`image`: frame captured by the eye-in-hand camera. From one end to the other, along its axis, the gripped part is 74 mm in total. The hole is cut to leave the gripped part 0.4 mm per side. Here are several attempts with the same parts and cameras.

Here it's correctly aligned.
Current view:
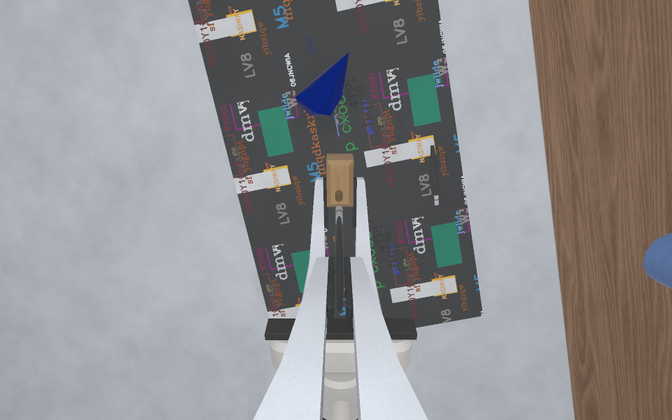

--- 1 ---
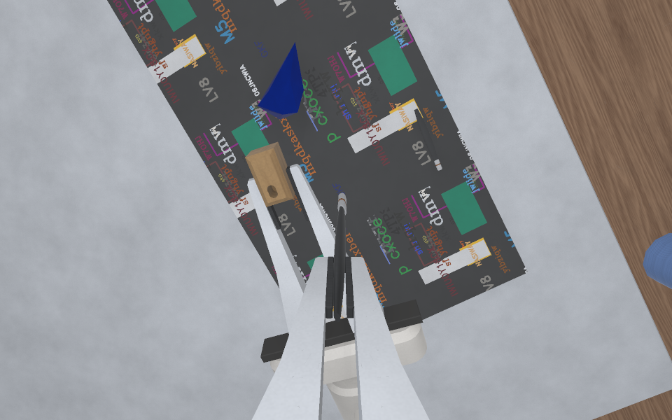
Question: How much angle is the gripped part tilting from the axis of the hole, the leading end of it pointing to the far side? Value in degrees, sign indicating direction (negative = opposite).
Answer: -9
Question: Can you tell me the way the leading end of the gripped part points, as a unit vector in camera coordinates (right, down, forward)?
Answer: [0.04, -0.52, 0.86]

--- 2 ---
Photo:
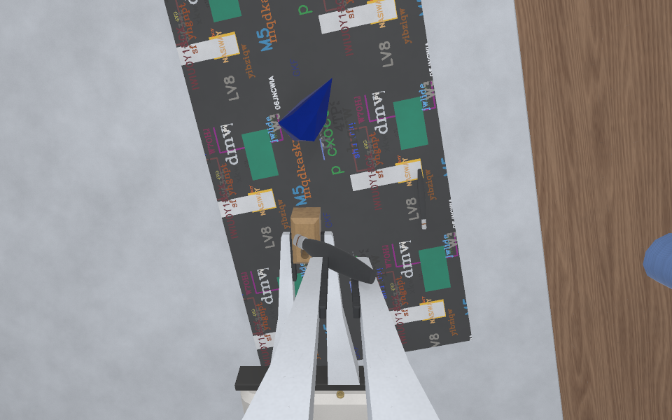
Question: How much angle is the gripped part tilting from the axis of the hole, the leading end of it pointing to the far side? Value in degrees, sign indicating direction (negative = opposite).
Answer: 22
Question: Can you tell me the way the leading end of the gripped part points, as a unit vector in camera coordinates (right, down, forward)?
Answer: [-0.41, -0.08, 0.91]

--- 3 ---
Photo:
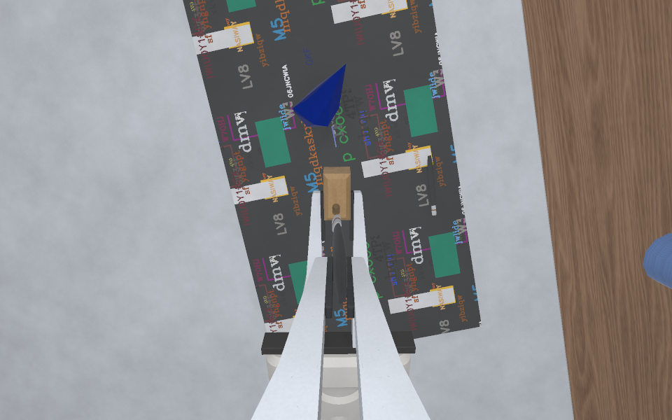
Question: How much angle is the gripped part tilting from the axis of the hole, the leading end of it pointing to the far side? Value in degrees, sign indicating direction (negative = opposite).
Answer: 4
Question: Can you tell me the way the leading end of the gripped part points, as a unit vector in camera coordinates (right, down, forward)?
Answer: [-0.03, -0.29, 0.96]

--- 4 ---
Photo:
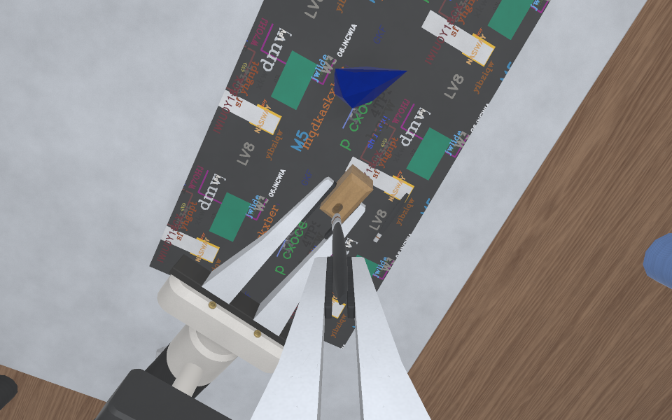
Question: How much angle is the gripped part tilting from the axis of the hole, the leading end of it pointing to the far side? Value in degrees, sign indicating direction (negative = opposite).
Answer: 8
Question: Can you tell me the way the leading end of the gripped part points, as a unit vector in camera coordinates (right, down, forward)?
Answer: [-0.03, -0.30, 0.95]

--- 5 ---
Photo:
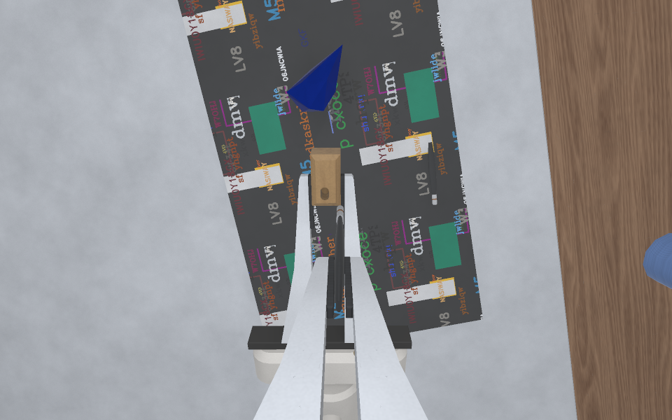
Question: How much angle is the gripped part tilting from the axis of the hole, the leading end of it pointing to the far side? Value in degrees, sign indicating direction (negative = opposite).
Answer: 0
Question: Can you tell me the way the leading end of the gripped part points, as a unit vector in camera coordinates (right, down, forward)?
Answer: [0.02, -0.39, 0.92]

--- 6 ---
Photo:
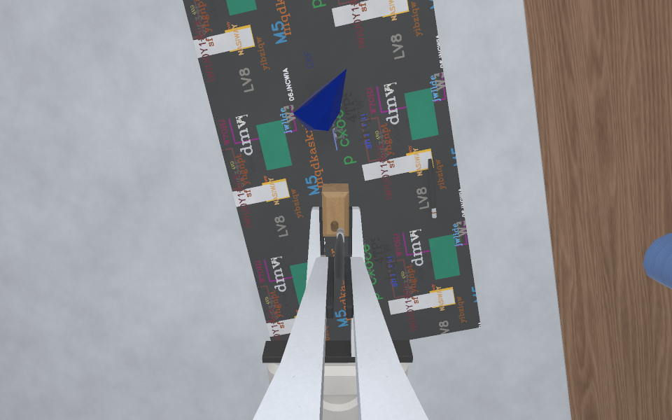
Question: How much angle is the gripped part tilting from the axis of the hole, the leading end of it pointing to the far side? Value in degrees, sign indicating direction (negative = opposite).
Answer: 14
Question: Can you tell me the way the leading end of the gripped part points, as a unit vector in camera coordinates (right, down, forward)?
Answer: [0.02, -0.14, 0.99]
